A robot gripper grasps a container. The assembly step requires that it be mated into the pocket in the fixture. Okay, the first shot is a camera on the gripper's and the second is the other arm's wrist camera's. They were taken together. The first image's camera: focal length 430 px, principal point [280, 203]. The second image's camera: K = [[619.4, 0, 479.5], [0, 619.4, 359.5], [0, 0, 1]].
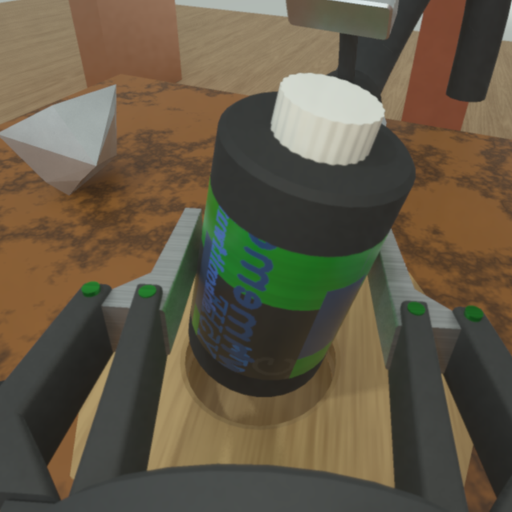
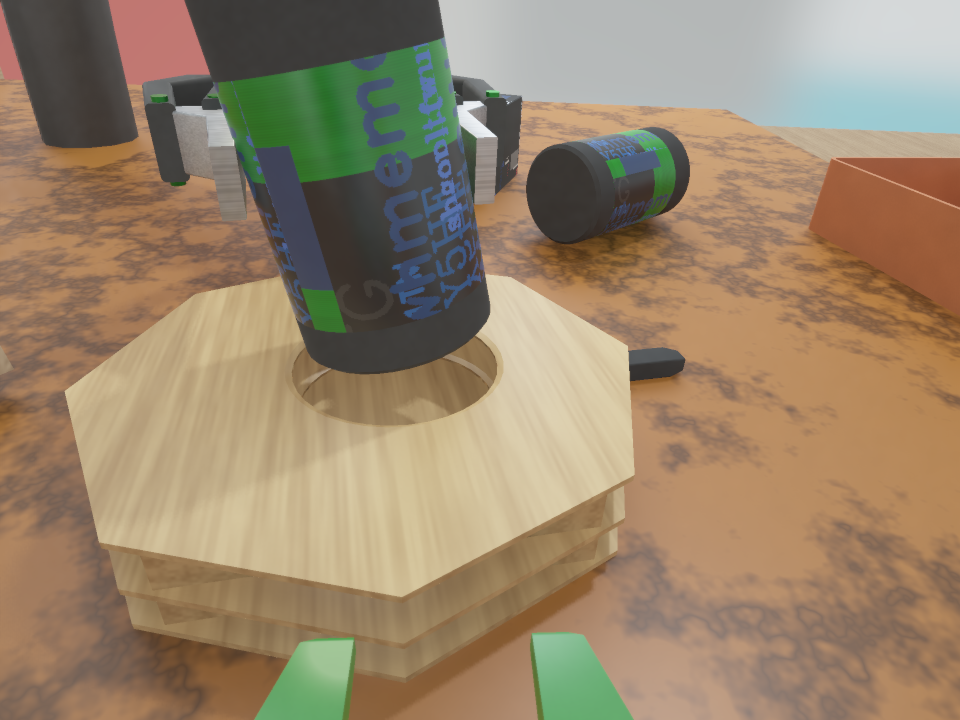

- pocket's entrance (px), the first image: [261, 351]
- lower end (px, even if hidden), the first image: [257, 332]
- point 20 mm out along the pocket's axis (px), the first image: [261, 319]
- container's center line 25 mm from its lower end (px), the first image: [269, 294]
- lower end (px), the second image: [400, 327]
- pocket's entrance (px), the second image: [396, 361]
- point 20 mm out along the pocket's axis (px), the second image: [394, 305]
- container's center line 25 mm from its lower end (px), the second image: [380, 252]
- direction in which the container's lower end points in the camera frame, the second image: [0.16, 0.85, 0.50]
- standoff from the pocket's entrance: 12.1 mm
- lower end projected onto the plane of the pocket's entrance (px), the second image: [401, 360]
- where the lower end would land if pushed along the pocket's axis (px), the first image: [257, 350]

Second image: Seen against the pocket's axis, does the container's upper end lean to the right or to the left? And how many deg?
11° left

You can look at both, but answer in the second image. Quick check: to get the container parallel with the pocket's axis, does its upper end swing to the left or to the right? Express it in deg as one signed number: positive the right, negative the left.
11

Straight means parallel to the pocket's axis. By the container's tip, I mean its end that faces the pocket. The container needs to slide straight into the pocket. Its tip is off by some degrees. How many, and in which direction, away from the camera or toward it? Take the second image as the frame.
2 degrees, toward the camera.

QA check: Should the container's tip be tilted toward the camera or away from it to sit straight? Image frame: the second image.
The tip should be tilted 2° away from the camera.

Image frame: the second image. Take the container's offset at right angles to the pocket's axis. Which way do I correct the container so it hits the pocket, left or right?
left

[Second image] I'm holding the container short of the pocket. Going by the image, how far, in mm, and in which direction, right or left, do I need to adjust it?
1.5 mm, left

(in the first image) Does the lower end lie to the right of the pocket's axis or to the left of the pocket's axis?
left

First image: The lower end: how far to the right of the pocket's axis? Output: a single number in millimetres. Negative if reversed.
-1.6

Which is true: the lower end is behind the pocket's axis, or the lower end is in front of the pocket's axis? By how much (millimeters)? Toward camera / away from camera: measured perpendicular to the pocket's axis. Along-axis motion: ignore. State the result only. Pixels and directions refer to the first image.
0.2 mm behind
